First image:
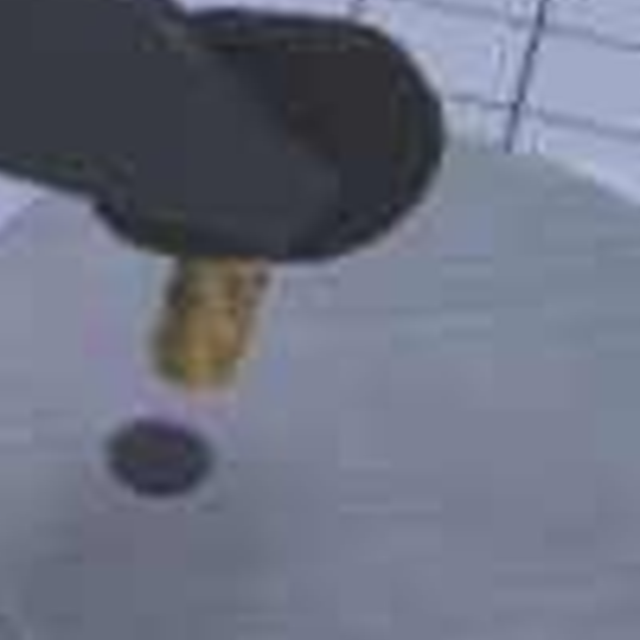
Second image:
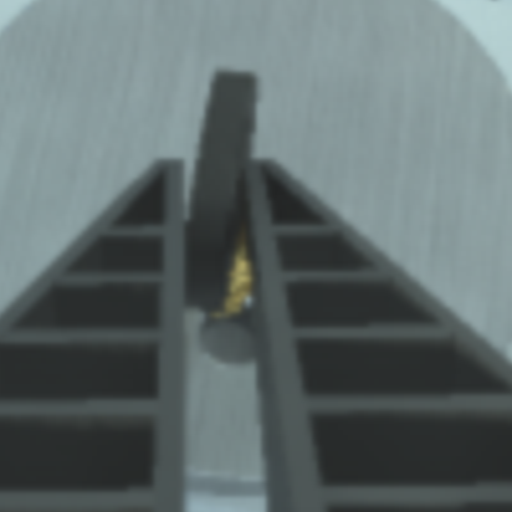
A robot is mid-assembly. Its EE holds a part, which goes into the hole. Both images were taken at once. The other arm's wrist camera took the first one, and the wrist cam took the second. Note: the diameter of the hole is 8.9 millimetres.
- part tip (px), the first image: (190, 363)
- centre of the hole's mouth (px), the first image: (158, 454)
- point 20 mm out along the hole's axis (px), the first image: (185, 285)
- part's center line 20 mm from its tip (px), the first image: (251, 168)
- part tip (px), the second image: (219, 289)
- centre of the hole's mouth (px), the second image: (232, 332)
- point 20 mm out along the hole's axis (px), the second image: (247, 278)
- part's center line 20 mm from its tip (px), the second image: (220, 202)
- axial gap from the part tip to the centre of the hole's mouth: 8 mm
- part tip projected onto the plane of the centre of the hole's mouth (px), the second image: (214, 310)
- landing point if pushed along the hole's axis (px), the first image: (179, 426)
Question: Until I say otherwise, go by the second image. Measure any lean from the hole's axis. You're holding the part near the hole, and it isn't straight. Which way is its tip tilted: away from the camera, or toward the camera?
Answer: toward
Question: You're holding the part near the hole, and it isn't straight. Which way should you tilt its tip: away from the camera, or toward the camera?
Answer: away
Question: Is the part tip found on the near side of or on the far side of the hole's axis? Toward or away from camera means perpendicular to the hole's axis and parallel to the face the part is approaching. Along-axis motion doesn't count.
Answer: far side
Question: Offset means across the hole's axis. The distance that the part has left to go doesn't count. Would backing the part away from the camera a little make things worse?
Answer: Yes
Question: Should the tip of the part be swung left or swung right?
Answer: It should be swung left.
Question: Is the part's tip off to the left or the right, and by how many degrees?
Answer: The right, 6°
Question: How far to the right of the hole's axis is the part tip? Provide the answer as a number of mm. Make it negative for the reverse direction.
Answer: -3
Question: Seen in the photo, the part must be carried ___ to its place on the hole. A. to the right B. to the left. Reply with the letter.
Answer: A
